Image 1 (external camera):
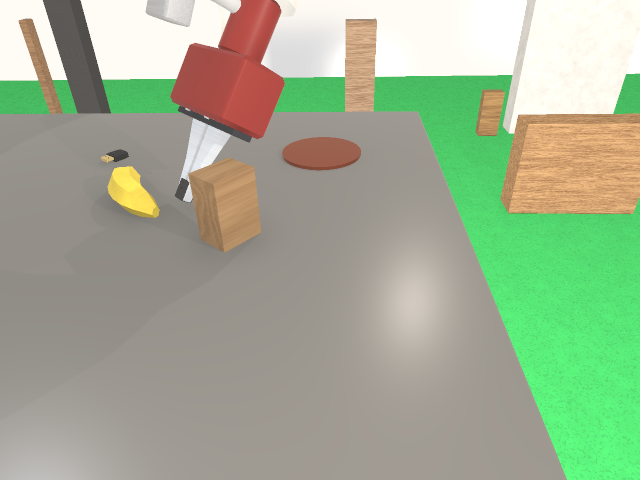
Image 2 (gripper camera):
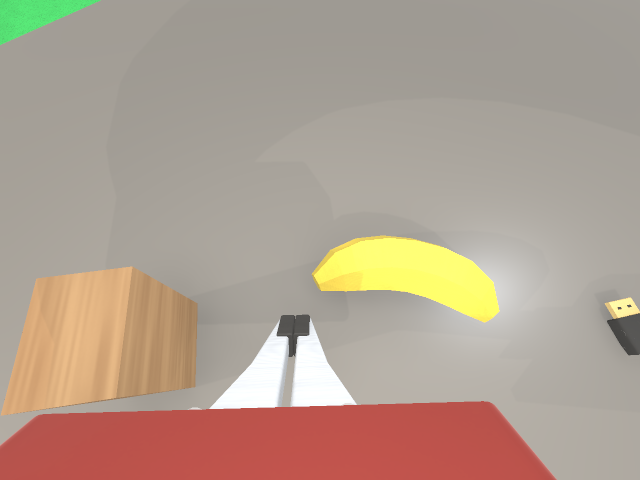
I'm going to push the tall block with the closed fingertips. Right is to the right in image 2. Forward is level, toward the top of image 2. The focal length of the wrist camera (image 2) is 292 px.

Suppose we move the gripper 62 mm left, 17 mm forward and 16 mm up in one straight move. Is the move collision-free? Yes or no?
No
